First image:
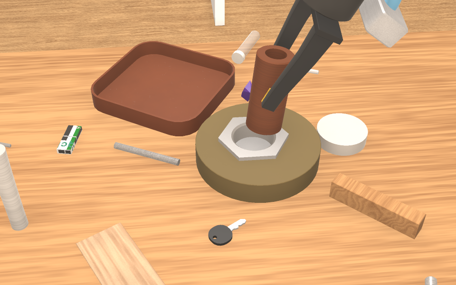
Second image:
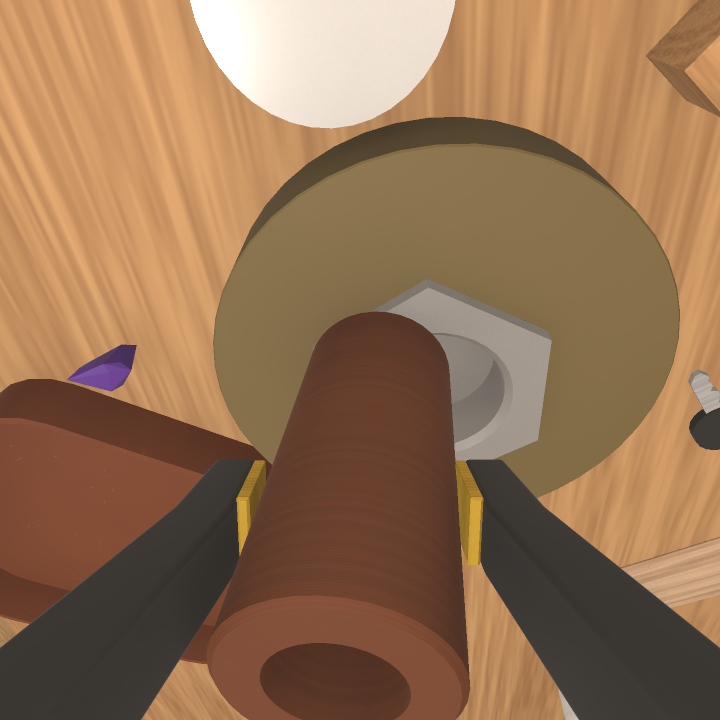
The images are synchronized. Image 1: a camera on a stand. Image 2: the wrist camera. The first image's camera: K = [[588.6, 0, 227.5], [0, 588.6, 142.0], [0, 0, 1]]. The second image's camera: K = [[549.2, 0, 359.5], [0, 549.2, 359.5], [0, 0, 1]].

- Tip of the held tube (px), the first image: (263, 124)
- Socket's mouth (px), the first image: (253, 135)
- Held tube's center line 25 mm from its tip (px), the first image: (267, 104)
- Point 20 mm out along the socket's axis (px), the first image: (254, 120)
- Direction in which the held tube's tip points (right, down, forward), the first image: [-0.11, 0.80, 0.59]
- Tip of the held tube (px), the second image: (379, 374)
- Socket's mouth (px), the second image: (430, 399)
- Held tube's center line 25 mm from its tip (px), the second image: (371, 431)
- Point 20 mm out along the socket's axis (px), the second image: (436, 450)
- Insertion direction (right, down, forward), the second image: [0.03, -0.60, 0.80]
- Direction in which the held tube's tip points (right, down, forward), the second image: [0.10, -0.51, 0.85]
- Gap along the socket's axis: 2.6 mm
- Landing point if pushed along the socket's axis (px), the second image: (378, 368)
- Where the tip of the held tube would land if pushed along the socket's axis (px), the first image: (263, 126)
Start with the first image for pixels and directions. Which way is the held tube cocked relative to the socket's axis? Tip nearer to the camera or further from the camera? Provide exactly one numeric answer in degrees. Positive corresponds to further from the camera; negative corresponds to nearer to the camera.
-5
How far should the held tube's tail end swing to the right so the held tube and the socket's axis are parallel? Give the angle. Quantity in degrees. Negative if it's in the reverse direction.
-6
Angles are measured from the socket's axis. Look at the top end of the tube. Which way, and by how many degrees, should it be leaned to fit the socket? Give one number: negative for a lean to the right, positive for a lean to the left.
+6°
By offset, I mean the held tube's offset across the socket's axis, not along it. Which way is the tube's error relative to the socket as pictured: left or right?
Right
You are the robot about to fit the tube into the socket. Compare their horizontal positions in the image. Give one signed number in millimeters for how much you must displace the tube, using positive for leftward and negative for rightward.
+10.0 mm
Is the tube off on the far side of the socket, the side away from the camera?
Yes
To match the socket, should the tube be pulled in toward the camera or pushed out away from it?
Pulled in
